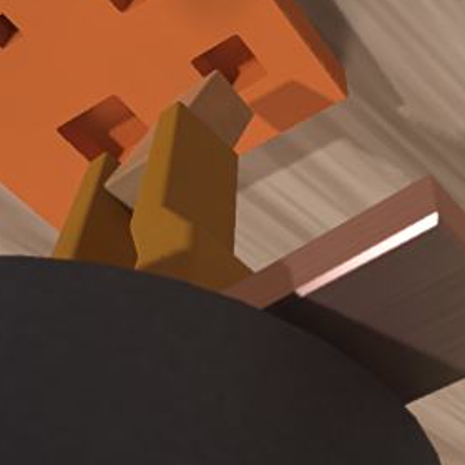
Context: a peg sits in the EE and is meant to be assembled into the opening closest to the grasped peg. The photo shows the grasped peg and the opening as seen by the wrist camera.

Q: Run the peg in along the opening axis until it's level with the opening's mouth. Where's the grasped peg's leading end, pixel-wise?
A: (217, 73)

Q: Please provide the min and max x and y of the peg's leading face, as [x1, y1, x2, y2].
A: [179, 71, 252, 138]

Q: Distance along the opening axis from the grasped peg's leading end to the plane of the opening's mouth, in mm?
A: 11 mm

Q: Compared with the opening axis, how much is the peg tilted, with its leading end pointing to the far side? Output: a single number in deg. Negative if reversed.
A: +9

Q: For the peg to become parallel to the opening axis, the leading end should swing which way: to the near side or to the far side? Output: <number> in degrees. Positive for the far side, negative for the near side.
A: -9

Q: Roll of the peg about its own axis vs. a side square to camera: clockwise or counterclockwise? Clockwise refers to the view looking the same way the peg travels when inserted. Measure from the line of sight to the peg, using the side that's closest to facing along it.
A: Clockwise

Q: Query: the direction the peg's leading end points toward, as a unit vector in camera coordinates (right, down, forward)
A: [0.18, -0.45, 0.87]

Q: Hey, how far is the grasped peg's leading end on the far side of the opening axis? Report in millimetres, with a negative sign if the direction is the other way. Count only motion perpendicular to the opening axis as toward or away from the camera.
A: +1

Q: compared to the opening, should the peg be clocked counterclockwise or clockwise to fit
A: clockwise

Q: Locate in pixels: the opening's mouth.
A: (229, 67)

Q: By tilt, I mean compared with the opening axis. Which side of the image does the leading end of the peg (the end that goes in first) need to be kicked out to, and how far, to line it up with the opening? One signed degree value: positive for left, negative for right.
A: 15°

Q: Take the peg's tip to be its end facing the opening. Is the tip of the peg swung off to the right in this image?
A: Yes.
